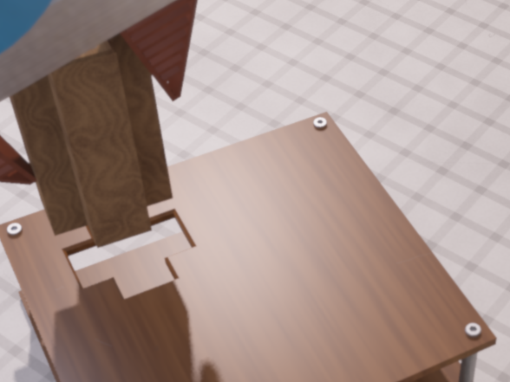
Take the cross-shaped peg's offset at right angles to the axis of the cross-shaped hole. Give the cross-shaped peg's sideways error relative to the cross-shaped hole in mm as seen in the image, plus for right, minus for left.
-3.4 mm

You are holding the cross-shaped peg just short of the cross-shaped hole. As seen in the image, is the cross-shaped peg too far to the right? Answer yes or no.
No

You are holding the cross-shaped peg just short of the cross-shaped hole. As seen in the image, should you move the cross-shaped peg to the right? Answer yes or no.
Yes

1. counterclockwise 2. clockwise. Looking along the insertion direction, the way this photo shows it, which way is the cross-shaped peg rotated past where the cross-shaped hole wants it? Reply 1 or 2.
2

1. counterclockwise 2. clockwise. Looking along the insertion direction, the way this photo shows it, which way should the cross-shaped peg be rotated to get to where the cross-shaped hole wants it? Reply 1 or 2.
1

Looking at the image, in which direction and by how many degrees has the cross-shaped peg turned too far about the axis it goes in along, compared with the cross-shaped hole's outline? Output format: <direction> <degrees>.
clockwise 3

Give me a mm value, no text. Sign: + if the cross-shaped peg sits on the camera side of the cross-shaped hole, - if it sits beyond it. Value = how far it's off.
1.6

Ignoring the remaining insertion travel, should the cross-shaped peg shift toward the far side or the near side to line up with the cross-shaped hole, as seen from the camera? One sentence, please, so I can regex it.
It should shift toward the far side.
